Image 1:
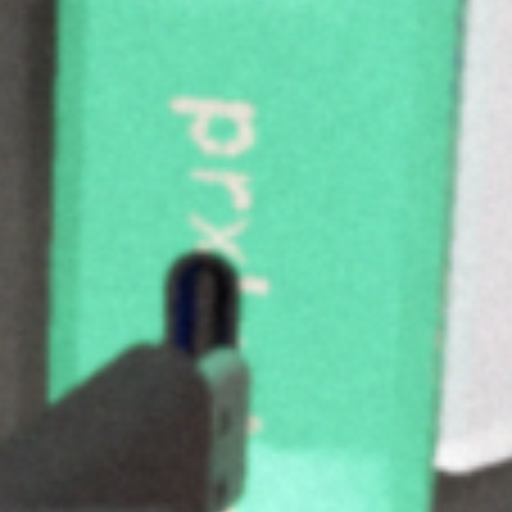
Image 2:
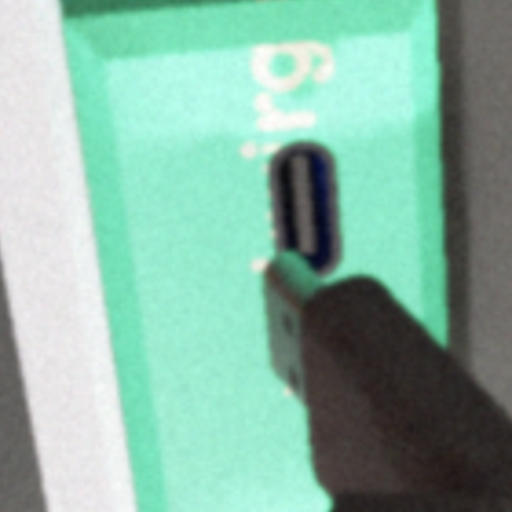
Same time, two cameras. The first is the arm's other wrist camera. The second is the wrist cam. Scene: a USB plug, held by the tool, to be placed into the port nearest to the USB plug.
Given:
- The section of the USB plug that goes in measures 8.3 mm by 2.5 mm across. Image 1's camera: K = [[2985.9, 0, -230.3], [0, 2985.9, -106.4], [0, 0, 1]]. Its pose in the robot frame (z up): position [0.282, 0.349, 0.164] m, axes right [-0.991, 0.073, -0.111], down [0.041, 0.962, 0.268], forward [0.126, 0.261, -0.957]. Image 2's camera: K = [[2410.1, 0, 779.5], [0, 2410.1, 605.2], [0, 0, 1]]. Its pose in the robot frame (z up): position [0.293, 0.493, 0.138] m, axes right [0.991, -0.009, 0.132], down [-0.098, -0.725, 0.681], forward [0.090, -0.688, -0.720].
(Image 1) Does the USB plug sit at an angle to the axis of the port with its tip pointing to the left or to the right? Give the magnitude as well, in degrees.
18° right
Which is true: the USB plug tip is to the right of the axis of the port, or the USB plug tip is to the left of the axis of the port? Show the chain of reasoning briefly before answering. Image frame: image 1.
Tip at (228, 425), port at (201, 337)
Gap along the axis ≈ 9.6 mm
Pushed straight in, it lands at (254, 346)
Its miss has a component of 53.0 px to the right
Scale that way ≈ 19.67 px/mm
Offset = 53.0 / 19.67 = 2.7 mm
So: right
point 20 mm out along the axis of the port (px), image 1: (138, 511)
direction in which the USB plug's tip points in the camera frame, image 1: [0.56, -0.22, 0.80]
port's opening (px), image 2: (305, 212)
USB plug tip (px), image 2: (283, 313)
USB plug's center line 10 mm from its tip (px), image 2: (372, 412)
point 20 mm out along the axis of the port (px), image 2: (368, 424)
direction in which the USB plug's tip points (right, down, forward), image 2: [-0.58, -0.58, 0.57]
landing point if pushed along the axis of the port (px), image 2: (257, 216)
